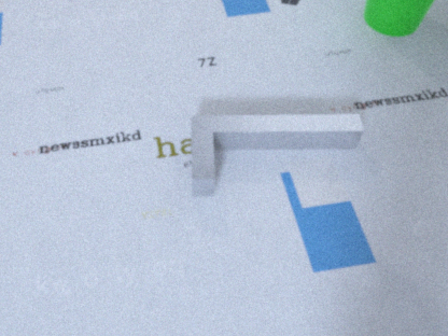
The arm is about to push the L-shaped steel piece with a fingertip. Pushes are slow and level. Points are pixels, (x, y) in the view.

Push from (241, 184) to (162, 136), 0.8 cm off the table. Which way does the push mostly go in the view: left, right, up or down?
left

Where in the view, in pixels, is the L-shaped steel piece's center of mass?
(257, 139)

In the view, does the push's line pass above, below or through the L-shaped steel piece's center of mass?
Below it

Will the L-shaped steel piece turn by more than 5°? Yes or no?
Yes
